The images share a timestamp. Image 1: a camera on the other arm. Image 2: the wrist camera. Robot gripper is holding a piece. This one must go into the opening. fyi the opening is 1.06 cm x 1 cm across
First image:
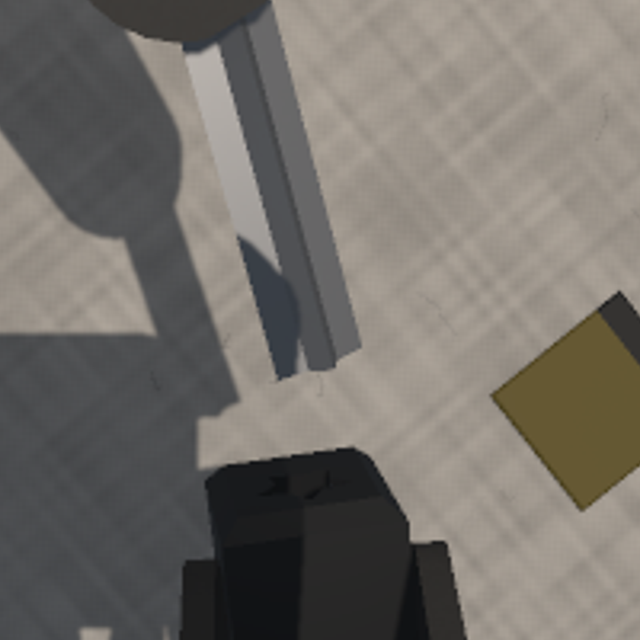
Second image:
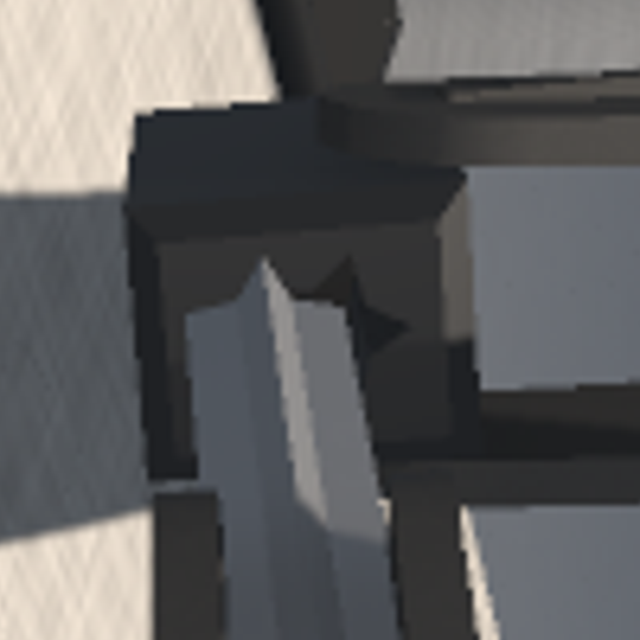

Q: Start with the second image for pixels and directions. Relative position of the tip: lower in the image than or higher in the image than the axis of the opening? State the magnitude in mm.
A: 2.6 mm higher
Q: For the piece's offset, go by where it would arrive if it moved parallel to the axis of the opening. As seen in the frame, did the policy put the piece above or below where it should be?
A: Above
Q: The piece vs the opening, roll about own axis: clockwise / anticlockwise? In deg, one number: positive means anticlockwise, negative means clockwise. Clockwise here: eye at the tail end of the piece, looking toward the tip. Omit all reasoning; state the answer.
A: 15
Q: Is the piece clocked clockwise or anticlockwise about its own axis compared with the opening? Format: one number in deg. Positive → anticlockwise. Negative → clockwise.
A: 15
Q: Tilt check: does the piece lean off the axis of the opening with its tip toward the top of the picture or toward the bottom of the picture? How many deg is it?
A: 9° up
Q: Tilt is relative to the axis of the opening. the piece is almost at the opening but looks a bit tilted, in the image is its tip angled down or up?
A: its tip is angled up.
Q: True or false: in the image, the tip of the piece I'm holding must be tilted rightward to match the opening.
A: True
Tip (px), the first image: [314, 361]
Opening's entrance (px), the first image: [303, 484]
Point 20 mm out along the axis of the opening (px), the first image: [282, 294]
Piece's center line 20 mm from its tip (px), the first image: [262, 173]
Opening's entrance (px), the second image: [329, 333]
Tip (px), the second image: [264, 334]
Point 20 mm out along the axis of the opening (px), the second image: [341, 407]
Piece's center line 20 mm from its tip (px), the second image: [282, 465]
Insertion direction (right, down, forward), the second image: [0.02, -0.33, 0.94]
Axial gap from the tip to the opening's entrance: 11.7 mm
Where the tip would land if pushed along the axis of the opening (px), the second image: [261, 295]
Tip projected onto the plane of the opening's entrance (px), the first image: [325, 468]
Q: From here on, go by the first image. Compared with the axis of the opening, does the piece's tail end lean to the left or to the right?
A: Left
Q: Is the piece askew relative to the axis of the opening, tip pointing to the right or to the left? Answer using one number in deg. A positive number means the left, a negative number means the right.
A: -9
